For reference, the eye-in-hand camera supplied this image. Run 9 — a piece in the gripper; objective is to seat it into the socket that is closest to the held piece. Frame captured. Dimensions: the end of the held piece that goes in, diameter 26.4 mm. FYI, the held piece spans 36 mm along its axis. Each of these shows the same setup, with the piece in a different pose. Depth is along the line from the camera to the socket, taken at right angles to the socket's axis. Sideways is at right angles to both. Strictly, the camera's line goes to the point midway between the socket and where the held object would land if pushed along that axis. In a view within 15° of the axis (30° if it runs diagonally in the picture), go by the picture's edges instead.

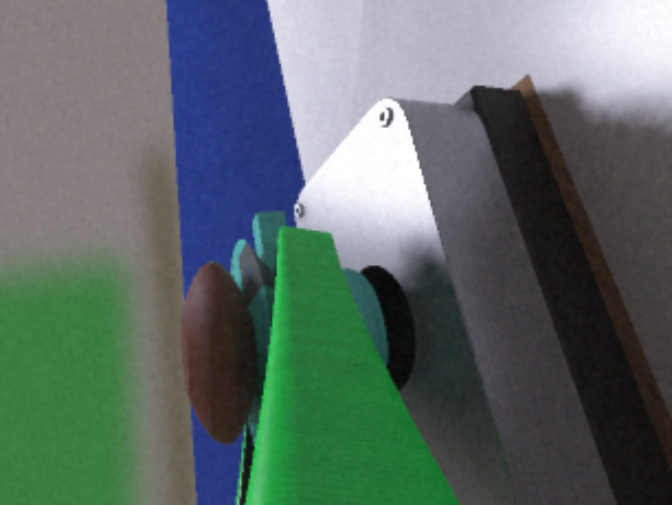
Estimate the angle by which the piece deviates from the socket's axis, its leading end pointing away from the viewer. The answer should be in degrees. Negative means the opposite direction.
-6
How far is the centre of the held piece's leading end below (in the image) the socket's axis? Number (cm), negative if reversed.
0.0
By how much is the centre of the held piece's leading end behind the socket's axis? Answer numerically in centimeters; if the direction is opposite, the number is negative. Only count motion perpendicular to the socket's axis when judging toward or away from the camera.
0.0
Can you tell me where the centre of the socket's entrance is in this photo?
[377, 328]
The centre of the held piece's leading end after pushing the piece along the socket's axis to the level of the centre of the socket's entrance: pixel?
[377, 328]

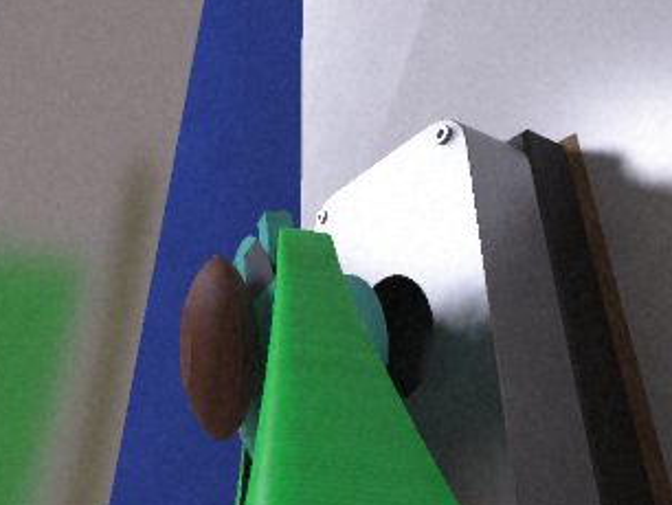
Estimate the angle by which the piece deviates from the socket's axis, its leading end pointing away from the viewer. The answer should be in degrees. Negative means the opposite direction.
-8
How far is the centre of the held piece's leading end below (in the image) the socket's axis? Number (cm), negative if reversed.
0.1
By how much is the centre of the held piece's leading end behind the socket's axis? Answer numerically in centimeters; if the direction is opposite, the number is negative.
0.2
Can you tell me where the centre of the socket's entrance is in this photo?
[389, 336]
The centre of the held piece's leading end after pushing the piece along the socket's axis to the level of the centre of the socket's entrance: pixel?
[383, 341]

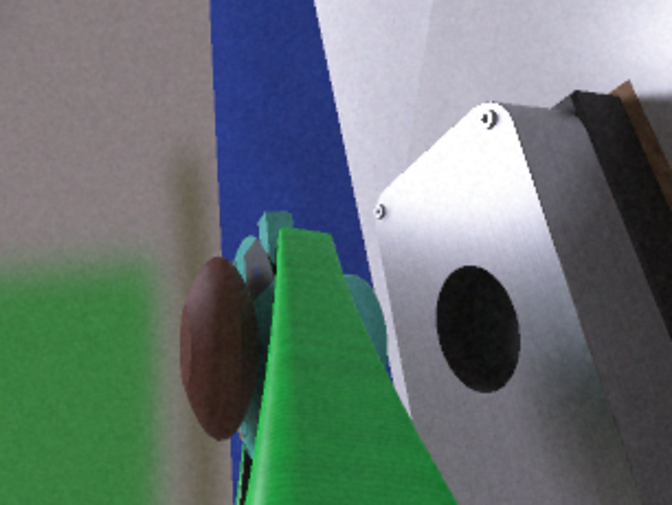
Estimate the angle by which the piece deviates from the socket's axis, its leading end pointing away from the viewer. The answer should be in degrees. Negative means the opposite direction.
0
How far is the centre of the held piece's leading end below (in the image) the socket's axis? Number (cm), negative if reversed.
0.0
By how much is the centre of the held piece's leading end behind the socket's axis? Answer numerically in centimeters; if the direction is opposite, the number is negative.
0.6
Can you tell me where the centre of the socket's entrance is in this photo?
[473, 327]
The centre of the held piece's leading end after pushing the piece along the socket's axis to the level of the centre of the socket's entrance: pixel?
[457, 330]

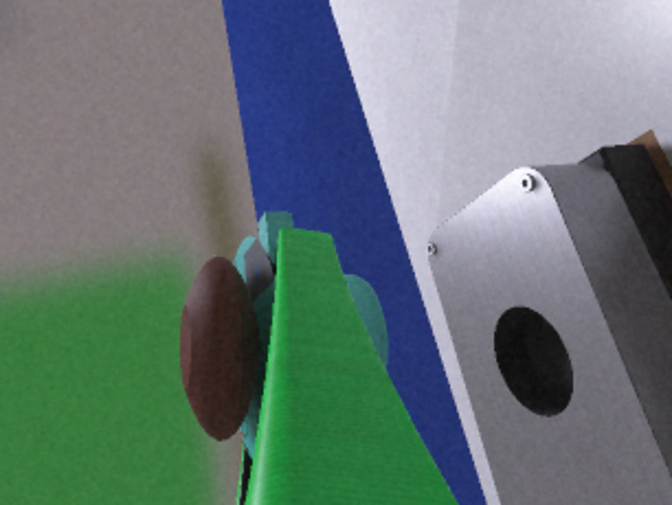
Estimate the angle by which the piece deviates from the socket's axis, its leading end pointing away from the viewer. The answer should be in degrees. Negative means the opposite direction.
5
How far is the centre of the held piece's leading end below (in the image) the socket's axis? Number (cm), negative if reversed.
-1.1
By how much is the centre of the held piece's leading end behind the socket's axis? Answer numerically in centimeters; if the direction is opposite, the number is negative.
-1.2
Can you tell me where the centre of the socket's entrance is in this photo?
[529, 359]
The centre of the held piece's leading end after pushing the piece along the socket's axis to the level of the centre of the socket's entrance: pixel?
[548, 306]

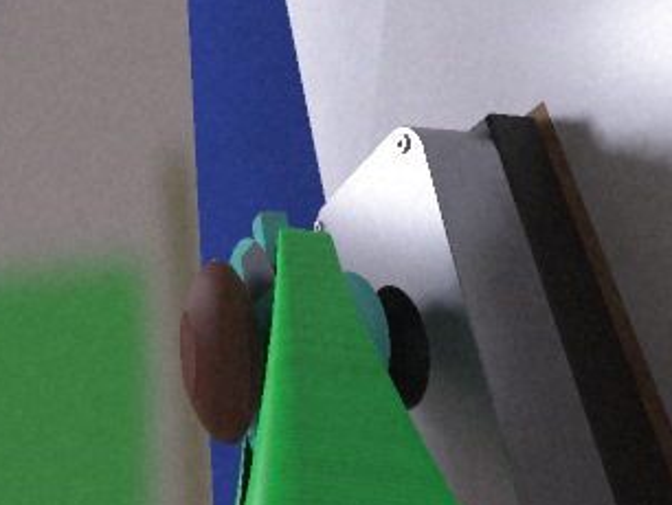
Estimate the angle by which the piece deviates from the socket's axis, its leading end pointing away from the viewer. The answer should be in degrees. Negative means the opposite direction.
1
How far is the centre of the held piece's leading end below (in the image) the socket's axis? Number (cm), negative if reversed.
-0.4
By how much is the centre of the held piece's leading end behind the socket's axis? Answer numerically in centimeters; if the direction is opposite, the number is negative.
-0.3
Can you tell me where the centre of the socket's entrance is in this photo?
[393, 346]
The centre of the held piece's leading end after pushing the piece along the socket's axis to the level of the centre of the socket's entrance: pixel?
[397, 329]

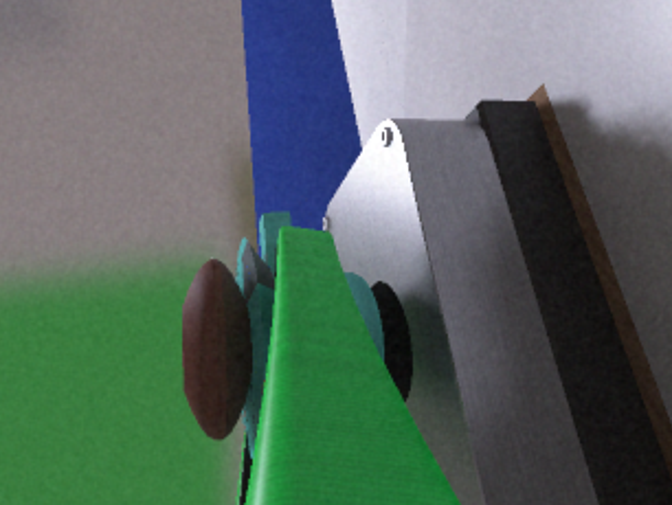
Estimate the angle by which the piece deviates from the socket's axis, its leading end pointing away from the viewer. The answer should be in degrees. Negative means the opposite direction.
0
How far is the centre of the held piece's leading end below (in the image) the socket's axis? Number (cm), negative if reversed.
-0.2
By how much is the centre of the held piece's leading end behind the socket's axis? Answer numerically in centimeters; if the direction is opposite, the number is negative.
-0.5
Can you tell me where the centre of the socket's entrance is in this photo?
[384, 343]
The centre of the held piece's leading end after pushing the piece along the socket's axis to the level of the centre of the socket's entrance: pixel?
[392, 332]

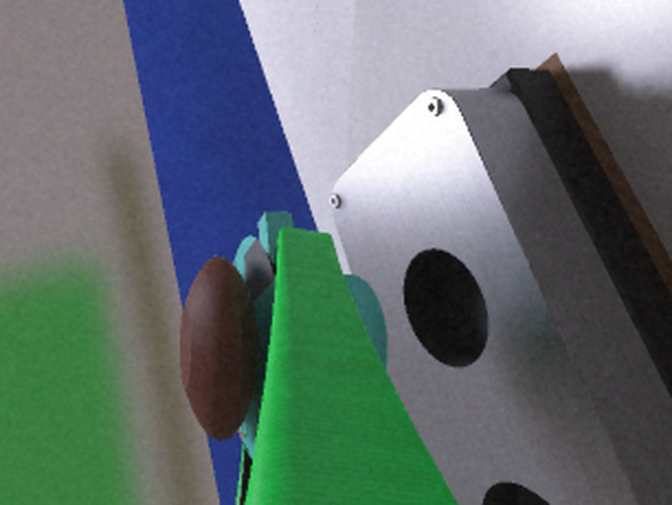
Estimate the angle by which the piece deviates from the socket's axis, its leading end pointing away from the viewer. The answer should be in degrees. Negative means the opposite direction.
-4
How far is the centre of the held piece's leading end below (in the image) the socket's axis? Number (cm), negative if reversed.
0.2
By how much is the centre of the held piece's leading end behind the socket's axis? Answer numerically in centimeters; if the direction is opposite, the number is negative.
0.2
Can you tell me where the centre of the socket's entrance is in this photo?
[441, 307]
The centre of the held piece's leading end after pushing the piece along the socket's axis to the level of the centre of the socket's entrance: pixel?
[437, 315]

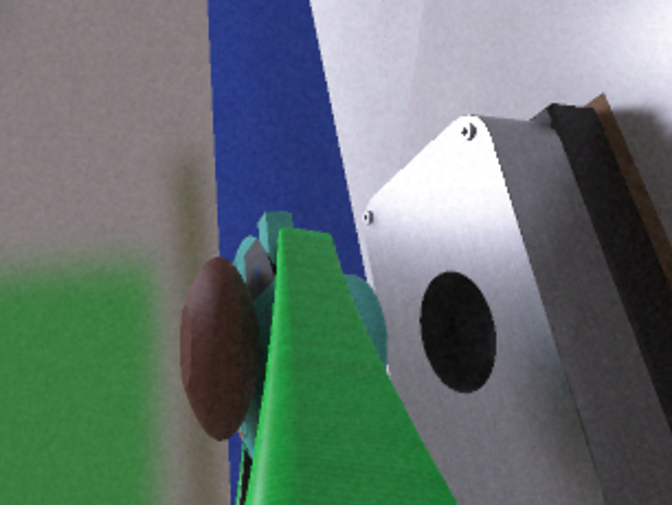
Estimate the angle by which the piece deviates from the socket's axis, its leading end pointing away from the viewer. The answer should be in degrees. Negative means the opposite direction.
0
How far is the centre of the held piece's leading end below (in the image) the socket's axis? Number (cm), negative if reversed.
0.0
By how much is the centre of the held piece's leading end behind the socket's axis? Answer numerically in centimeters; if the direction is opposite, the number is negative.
0.0
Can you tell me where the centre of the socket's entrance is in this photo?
[453, 330]
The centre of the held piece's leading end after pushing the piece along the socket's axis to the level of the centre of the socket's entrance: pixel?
[453, 330]
